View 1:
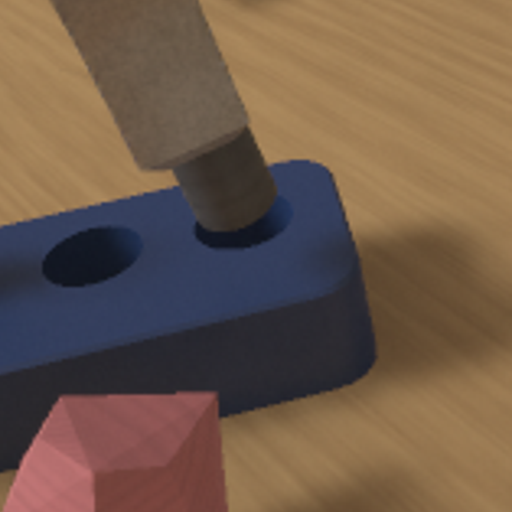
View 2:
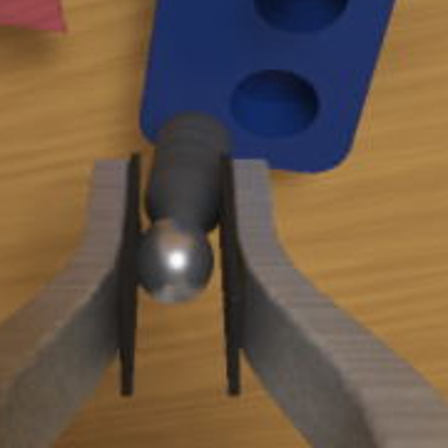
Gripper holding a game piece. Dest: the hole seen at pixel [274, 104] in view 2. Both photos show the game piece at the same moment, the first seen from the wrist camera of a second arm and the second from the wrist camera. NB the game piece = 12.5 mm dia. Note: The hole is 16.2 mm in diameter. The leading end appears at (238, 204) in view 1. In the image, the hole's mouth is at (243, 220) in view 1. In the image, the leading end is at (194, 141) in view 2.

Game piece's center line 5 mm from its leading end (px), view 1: (225, 178)
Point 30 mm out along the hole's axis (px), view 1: (201, 54)
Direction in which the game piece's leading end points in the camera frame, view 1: [0.28, 0.73, 0.62]
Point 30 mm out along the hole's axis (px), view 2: (279, 240)
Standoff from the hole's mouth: 0.0118 m
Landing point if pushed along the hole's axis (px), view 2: (197, 94)
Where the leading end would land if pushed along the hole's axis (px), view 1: (254, 268)

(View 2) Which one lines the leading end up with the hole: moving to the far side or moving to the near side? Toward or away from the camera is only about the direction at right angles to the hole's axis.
Far side

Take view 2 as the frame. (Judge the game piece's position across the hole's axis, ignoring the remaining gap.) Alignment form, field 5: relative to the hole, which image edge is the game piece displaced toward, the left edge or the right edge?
Left edge

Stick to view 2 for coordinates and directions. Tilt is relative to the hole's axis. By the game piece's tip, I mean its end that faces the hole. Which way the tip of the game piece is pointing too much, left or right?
It points too much to the right.

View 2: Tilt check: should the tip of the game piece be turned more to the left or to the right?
left

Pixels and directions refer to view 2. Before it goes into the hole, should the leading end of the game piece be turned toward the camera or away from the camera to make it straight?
toward

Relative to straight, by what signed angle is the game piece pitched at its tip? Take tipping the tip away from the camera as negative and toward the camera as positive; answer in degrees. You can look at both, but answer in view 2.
-10.0°

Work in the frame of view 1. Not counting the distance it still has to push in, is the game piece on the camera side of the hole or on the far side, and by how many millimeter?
On the camera side, 14.0 mm.

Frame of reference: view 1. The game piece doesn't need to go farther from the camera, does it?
Yes, it does.
